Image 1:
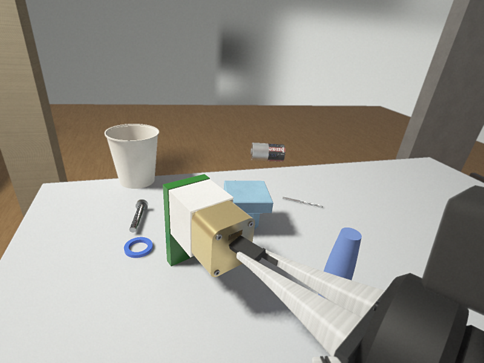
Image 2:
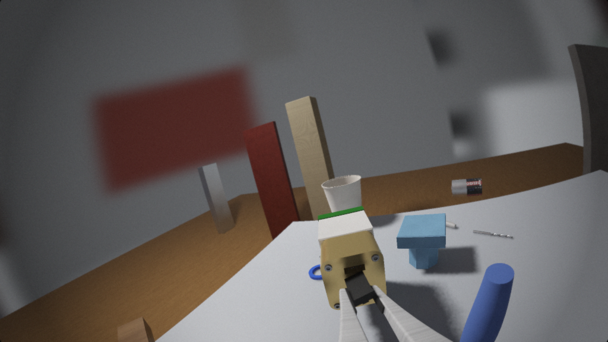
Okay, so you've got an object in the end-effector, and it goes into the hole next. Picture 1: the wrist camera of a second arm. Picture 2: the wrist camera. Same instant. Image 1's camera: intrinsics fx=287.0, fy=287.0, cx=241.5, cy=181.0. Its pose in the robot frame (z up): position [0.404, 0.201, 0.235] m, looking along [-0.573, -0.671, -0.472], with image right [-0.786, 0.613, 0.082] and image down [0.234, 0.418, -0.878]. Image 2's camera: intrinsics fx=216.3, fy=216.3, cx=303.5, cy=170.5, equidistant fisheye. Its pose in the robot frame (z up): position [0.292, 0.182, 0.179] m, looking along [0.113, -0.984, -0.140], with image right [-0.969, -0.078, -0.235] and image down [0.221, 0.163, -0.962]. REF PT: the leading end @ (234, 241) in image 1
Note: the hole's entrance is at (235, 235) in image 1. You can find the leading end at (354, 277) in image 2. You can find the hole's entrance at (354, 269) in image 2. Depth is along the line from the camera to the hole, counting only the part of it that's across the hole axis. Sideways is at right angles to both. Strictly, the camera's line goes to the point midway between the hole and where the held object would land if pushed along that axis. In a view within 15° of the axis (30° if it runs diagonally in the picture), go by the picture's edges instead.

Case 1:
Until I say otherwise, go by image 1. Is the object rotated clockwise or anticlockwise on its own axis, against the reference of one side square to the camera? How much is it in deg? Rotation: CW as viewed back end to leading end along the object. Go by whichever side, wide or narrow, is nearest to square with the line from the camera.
30° clockwise
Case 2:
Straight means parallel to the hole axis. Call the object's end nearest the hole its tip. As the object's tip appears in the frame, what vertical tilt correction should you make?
Tip tilted up
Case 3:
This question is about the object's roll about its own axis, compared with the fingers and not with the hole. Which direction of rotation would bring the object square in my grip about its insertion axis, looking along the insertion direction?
Clockwise
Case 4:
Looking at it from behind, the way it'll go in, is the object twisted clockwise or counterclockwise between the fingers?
counterclockwise
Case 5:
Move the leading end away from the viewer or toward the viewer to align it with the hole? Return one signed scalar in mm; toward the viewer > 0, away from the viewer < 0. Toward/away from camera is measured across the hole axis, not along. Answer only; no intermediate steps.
4
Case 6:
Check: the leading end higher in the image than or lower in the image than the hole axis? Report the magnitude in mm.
4 mm lower
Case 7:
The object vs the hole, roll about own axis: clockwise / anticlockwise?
anticlockwise
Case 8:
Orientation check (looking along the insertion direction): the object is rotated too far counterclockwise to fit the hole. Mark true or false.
True
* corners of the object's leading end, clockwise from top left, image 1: (228, 244), (240, 234), (241, 239), (229, 248)
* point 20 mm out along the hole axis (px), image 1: (251, 249)
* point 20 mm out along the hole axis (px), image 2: (359, 288)
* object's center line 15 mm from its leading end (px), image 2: (359, 289)
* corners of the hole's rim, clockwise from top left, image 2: (343, 268), (364, 263), (365, 269), (344, 274)
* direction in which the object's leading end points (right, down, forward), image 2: [0.01, -0.04, 1.00]
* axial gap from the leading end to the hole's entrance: 1 mm
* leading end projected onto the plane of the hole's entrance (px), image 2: (354, 275)
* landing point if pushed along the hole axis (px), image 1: (233, 240)
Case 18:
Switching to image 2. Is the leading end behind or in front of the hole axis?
behind
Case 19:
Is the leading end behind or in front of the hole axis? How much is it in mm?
5 mm behind
